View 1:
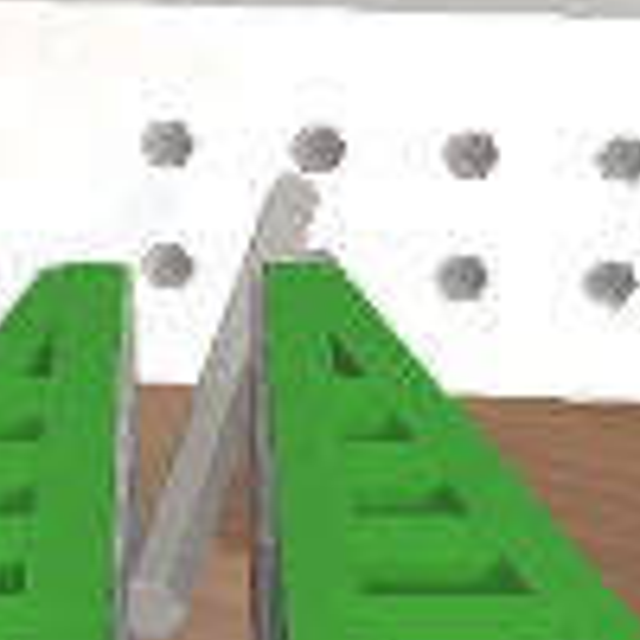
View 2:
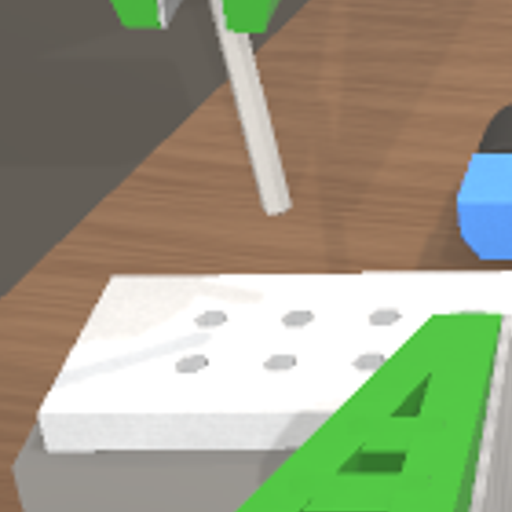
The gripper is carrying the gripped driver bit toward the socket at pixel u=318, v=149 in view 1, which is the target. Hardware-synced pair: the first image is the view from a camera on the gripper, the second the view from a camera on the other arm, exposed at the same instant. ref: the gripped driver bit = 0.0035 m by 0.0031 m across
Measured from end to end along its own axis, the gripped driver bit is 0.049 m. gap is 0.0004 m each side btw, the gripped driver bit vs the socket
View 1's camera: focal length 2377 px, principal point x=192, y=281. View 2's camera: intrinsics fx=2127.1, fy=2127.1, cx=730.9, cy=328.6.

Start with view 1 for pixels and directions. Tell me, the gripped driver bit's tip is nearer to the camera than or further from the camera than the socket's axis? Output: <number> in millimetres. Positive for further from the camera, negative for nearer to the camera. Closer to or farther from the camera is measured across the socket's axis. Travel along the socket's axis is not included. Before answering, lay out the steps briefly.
View 1: tip at x=294, y=194, socket at x=318, y=149
View 2: tip at x=277, y=209, socket at x=297, y=318
Let g be the gap along the axis, d the offset away from view 1's camera, and s the offset to the right in view 1
s ≈ -1.4 mm
In view 1 it looks 3.0 mm out along the axis: 0.47 g + 0.88 d + 0.01 s = 3.0
In view 2 it looks 13.4 mm out along the axis: 0.86 g - 0.48 d - 0.16 s = 13.4
Solving: g = 13.3 mm, d = -3.7 mm
Final answer: -3.7
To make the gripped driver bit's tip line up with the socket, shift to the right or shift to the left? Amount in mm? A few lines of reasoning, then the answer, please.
Tip at x=294, y=194, socket at x=318, y=149
Gap along the axis ≈ 13.2 mm
Pushed straight in, it lands at x=301, y=102
Its miss has a component of 20.0 px to the left
Scale that way ≈ 14.17 px/mm
Offset = 20.0 / 14.17 = 1.4 mm
Final answer: 1.4 mm right
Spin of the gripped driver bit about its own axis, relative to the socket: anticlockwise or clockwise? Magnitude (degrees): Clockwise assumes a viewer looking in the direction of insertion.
Can't tell exactly from this view: probably between 21 deg clockwise and 13 deg anticlockwise. A closer look or another angle would help.
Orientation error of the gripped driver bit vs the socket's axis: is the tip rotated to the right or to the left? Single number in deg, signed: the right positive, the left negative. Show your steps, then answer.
Tip at x=294, y=194
30 mm back along its center line: x=216, y=417
If it were straight, that would be at x=274, y=460
The difference has a component of 60.6 px to the left
At about 18.32 px/mm, that's 60.6 / 18.32 = 3.3 mm
Its tail end leans asin(3.3 / 30) = 6° that way, so its tip points to the right
Final answer: 6
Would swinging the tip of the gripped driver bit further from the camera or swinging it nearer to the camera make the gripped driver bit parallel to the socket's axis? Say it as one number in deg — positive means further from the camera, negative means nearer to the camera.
-5
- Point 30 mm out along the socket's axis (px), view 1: x=304, y=383
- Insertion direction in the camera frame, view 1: [0.07, -0.52, 0.85]
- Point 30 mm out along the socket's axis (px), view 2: x=261, y=97
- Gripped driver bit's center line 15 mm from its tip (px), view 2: x=248, y=94
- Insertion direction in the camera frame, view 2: [0.03, 0.85, 0.53]
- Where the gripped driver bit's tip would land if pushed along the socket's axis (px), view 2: x=293, y=303
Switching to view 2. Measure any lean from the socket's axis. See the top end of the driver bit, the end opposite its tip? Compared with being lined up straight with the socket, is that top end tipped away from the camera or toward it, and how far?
Away from the camera, 6 degrees.
